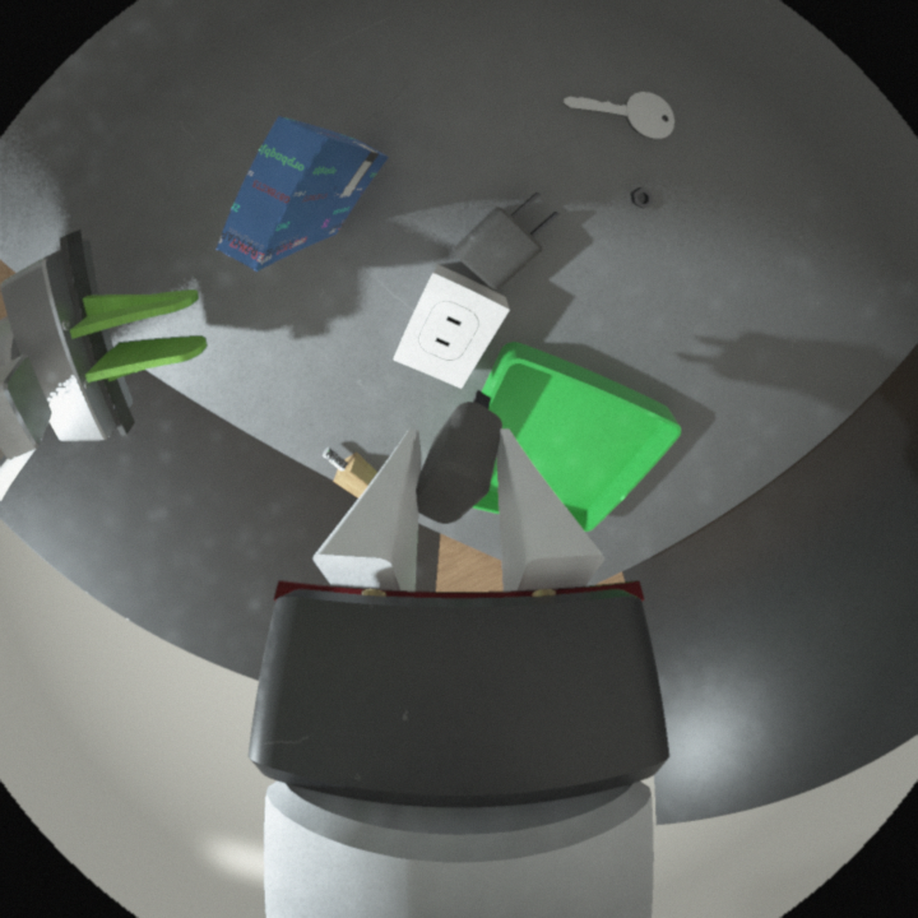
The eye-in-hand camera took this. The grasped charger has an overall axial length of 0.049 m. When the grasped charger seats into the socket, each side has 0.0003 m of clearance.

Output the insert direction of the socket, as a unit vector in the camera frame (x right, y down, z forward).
[0.04, -0.69, 0.72]

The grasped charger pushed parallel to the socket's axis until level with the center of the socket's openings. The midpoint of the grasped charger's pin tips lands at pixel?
x=475, y=354

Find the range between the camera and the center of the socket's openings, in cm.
17.3 cm

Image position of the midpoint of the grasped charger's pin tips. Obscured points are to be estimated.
x=475, y=404

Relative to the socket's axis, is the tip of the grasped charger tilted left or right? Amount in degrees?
right, 10°

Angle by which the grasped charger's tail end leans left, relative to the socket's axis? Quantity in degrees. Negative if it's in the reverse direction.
10

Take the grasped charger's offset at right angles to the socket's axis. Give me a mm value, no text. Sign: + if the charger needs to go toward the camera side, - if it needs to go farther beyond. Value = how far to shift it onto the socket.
11.4

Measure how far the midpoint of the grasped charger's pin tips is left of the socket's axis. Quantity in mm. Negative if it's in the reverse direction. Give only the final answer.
-14.2

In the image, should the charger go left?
Yes

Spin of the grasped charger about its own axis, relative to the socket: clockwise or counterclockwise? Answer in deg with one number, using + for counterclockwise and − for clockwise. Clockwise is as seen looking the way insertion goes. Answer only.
-3

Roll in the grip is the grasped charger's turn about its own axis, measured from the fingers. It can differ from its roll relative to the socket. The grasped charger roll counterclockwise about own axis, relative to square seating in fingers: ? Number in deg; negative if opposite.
-29

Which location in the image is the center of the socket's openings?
x=448, y=331

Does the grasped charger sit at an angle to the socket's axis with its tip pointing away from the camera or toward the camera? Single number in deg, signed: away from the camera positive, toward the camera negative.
-2

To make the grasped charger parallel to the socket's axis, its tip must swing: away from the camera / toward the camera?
away

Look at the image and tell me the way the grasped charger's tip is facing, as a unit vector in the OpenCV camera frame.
[0.22, -0.69, 0.69]

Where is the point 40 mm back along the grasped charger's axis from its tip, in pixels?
x=452, y=478

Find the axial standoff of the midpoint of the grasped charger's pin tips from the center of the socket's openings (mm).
44.9 mm

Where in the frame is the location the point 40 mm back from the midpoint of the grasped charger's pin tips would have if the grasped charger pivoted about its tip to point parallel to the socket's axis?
x=475, y=478

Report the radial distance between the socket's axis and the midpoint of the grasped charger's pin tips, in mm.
18.2 mm
